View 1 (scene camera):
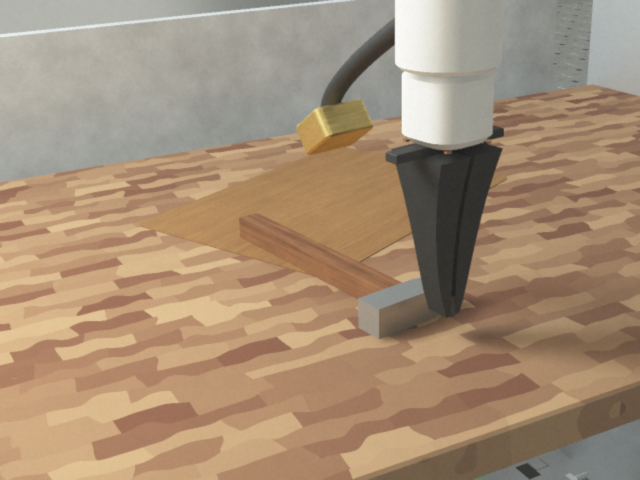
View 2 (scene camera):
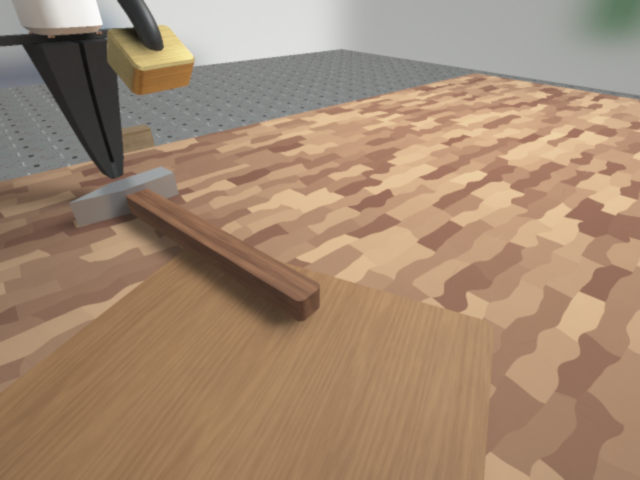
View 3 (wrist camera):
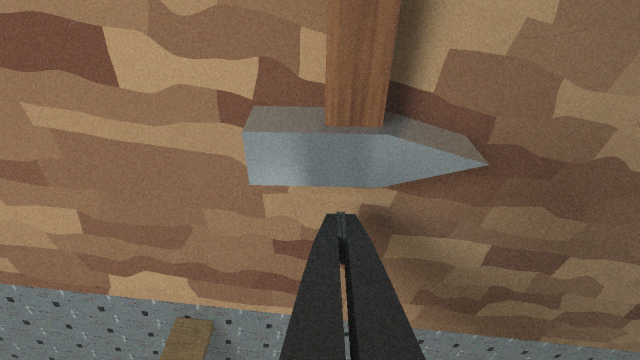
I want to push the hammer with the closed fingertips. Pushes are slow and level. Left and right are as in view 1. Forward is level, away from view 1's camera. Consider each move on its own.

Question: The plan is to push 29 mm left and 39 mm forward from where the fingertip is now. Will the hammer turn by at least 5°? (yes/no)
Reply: no

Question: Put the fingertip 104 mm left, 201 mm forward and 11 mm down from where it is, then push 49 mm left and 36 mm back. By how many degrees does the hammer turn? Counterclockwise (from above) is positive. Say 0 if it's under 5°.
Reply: 16

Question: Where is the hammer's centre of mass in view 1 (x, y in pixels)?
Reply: (393, 297)

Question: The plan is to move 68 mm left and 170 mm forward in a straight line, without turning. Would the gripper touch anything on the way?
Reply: Yes

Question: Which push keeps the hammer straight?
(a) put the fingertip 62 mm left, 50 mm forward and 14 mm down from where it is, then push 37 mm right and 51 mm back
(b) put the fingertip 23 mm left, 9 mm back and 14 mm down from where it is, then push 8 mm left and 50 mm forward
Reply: (b)

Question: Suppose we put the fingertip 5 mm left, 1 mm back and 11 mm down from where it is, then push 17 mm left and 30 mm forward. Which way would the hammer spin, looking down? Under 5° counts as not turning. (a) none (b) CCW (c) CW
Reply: a

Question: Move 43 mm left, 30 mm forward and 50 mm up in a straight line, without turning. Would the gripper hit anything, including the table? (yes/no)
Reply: no

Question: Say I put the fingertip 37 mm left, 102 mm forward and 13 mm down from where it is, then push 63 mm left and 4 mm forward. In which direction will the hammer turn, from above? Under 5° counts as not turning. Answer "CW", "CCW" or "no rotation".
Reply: CCW

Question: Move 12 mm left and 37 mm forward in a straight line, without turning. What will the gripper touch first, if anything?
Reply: The hammer

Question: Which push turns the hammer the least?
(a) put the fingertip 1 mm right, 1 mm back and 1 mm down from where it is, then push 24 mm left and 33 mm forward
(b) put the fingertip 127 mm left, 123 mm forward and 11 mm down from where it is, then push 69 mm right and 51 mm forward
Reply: (a)

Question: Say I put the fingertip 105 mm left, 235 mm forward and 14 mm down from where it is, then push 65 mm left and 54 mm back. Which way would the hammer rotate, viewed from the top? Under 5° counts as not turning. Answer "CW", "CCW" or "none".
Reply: CCW

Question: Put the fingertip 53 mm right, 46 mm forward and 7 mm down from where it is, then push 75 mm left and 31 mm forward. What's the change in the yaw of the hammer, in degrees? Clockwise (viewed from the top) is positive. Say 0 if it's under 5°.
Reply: -49

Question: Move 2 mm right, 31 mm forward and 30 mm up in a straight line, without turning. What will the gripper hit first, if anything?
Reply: Nothing
